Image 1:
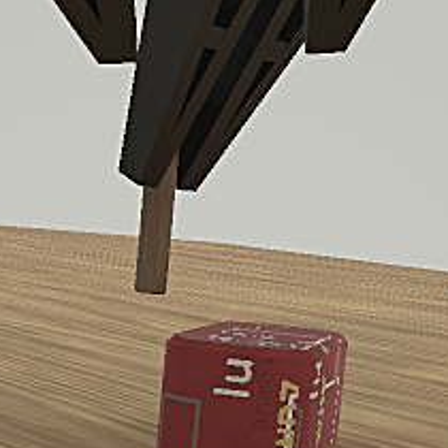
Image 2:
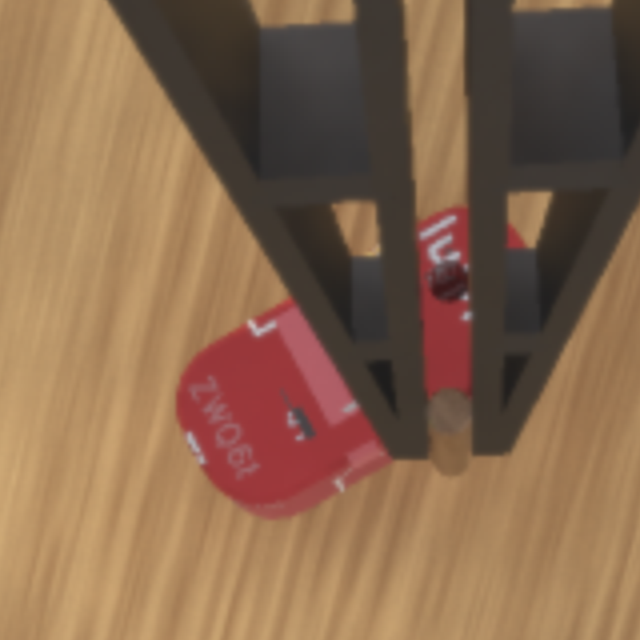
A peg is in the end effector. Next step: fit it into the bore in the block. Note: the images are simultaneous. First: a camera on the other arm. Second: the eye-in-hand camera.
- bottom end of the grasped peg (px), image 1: [149, 293]
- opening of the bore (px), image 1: [263, 341]
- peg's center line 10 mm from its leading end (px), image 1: [155, 231]
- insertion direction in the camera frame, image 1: [-0.09, 0.98, 0.17]
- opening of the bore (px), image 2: [449, 281]
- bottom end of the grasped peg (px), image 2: [451, 457]
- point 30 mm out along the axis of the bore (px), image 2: [447, 213]
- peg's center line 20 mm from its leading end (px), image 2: [450, 433]
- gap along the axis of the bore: 5.0 mm
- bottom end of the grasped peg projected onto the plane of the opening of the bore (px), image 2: [451, 463]
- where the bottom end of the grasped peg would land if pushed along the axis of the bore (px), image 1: [147, 323]
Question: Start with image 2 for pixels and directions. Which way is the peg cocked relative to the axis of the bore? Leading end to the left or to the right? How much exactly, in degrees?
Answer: 0 degrees
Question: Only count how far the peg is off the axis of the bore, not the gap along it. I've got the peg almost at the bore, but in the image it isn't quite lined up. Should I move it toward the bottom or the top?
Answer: top
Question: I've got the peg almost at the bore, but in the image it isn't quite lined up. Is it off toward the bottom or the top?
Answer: bottom
